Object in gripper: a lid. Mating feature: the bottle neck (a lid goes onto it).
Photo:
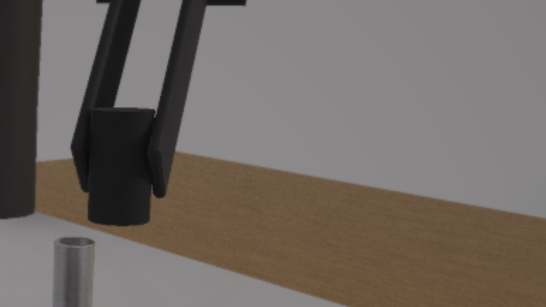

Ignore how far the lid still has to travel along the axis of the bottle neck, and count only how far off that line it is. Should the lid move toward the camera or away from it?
toward
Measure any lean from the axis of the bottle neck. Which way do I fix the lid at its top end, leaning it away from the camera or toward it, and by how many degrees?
Toward the camera, 2.1°
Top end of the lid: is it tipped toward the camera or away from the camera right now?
away
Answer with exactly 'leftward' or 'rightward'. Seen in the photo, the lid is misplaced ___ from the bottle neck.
rightward
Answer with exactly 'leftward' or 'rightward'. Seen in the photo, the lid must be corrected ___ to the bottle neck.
leftward
